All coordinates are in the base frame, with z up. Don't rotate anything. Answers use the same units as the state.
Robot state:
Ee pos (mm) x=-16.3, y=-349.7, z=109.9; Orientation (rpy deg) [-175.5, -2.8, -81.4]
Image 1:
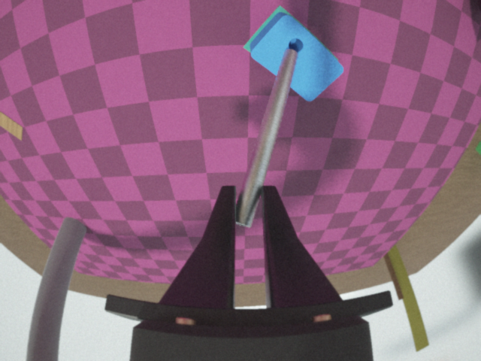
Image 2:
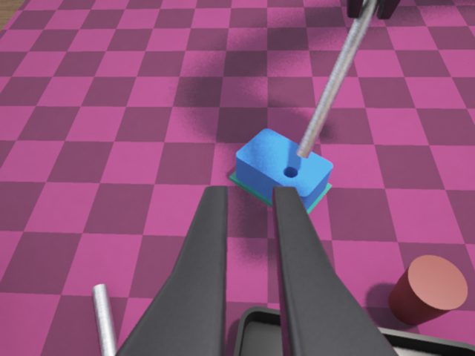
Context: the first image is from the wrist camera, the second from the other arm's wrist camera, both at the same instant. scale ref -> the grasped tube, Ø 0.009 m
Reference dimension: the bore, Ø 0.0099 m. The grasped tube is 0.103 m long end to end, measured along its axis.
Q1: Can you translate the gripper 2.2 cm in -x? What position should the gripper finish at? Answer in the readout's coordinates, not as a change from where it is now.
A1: x=-38.3, y=-349.7, z=109.9
